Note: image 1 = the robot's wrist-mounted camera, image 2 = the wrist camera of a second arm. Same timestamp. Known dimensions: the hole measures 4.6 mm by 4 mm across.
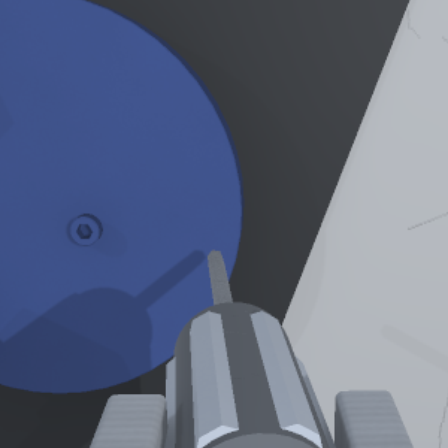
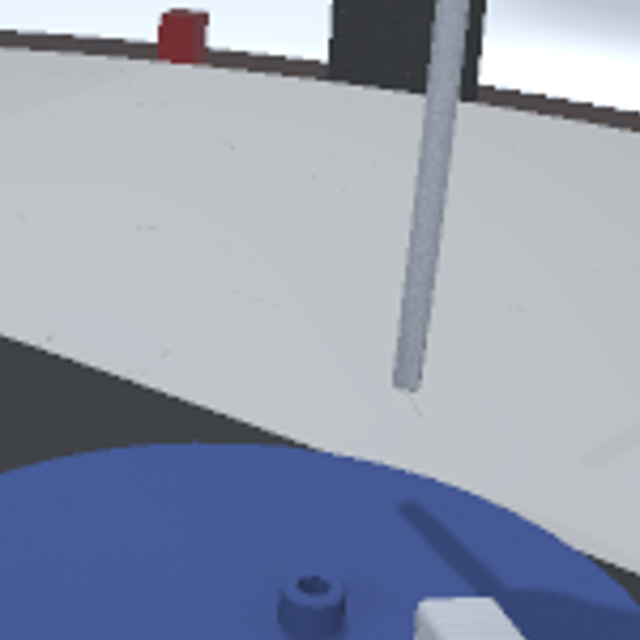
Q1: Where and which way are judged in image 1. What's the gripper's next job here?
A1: Tilt the gripped piece's rear end 6° left, pivoting on its leading end. Twist it 8° counterclockwise, as seen from its rear end. Shift the gripped piece 36.8 mm left and 5.0 mm up in the image. Then slide it straight in.
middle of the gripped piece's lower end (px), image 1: (215, 257)
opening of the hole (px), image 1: (84, 231)
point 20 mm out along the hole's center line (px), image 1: (68, 246)
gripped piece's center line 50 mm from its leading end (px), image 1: (223, 306)
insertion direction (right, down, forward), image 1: [-0.03, -0.36, 0.93]
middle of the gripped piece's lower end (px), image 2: (405, 387)
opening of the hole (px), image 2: (313, 585)
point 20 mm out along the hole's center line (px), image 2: (327, 440)
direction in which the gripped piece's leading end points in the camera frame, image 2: [-0.06, 0.87, 0.49]
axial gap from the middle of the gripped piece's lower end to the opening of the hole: 10.8 mm
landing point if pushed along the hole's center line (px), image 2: (397, 454)
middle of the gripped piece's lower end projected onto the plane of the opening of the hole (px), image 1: (217, 248)
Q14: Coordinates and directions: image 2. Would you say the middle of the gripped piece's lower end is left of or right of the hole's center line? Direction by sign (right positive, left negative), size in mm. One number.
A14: 9.0
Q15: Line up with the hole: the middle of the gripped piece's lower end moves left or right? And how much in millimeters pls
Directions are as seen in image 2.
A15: left, 9.0 mm
